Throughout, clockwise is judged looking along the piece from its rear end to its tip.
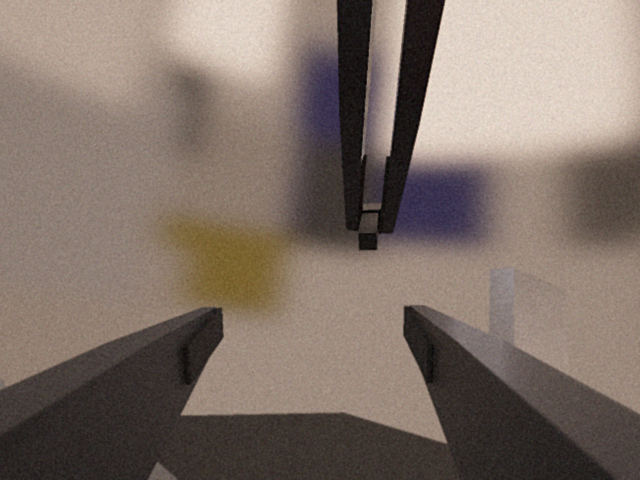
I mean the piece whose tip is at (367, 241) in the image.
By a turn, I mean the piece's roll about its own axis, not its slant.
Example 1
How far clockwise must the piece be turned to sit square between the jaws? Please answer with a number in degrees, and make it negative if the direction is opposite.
-8
